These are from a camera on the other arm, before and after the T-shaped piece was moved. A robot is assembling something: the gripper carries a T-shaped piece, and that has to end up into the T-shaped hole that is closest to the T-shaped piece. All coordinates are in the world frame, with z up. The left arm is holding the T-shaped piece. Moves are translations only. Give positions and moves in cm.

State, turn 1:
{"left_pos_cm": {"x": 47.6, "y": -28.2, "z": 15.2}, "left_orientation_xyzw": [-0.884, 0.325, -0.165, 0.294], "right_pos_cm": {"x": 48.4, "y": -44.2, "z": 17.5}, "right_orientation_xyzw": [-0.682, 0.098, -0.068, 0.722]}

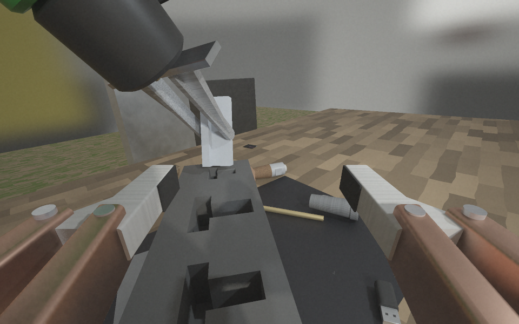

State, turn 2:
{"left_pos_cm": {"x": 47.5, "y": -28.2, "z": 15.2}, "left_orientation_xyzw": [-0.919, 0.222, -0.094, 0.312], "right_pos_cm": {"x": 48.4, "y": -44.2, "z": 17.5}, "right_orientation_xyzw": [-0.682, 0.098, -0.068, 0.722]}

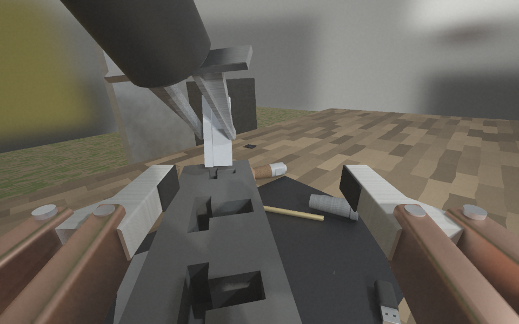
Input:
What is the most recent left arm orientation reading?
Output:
[-0.919, 0.222, -0.094, 0.312]
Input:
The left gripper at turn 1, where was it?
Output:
{"x": 47.6, "y": -28.2, "z": 15.2}
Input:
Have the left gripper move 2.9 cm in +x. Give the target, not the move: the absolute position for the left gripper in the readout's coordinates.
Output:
{"x": 50.4, "y": -28.2, "z": 15.2}
